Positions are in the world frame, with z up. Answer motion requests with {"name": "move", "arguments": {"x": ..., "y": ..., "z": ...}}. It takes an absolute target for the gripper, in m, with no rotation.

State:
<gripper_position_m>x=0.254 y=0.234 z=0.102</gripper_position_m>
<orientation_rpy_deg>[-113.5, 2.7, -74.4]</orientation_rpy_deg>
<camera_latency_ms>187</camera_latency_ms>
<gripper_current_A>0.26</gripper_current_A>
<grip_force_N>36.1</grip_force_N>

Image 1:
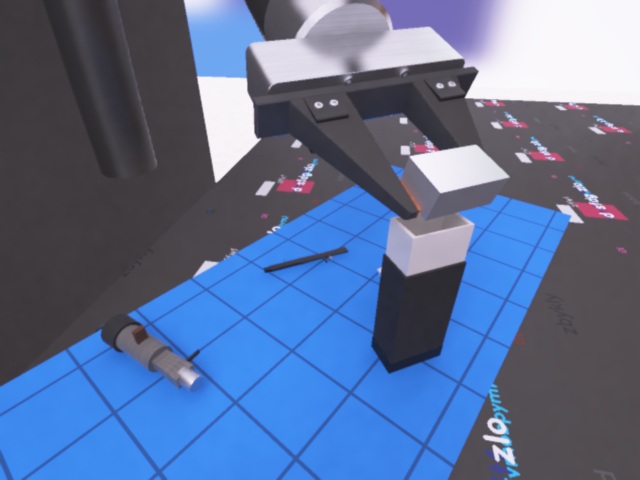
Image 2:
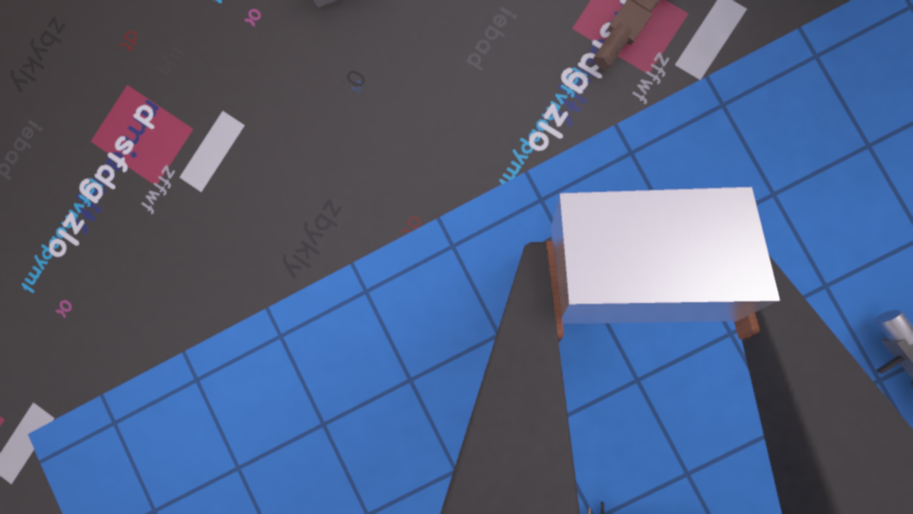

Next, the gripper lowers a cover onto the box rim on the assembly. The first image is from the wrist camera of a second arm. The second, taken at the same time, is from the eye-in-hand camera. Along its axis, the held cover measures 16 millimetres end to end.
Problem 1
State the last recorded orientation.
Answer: [-113.5, 2.7, -74.4]

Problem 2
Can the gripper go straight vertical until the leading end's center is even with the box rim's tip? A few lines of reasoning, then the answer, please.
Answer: Now at x=0.254 y=0.234 z=0.102
Move by x=0.000 y=0.000 z=-0.012
x: 0.254 + 0.000 = 0.254
y: 0.234 + 0.000 = 0.234
z: 0.102 - 0.012 = 0.090
=> {"name": "move", "arguments": {"x": 0.254, "y": 0.234, "z": 0.090}}
